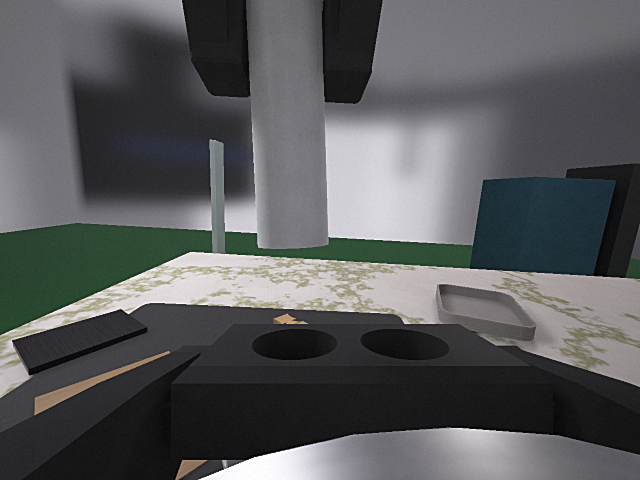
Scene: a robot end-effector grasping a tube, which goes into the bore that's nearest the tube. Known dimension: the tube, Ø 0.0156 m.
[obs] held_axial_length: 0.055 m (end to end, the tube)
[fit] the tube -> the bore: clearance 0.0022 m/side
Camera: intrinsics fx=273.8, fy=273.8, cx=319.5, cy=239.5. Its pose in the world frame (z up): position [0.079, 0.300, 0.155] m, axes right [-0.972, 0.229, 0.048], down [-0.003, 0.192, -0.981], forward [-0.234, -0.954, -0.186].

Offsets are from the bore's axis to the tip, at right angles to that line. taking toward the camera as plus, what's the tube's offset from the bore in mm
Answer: +3.6 mm
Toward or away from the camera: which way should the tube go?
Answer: Away from the camera
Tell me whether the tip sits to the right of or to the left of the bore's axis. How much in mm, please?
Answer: 0.4 mm left
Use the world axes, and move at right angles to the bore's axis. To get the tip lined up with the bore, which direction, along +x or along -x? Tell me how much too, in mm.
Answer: 0.9 mm -x
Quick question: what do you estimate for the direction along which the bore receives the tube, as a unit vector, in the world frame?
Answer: [0.00, 0.20, -0.98]
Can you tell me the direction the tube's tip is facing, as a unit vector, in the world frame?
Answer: [-0.05, 0.13, -0.99]
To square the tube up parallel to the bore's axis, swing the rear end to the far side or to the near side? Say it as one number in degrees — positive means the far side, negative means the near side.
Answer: +5
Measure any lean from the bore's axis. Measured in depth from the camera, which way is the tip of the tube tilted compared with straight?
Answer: Away from the camera
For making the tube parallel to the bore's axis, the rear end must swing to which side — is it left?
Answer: No
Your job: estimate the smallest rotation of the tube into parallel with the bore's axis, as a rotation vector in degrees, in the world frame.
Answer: [4, -3, -1]
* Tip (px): x=293, y=244
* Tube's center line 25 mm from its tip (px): x=289, y=130
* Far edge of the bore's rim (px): x=295, y=328
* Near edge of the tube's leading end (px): x=293, y=248
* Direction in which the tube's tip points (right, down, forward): [0.03, 1.00, 0.07]
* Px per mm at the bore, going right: 4.3
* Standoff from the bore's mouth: 22.9 mm
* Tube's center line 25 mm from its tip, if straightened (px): x=293, y=133
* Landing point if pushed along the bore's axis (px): x=293, y=347
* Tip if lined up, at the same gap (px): x=295, y=244
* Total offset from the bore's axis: 3.6 mm
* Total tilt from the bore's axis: 5°
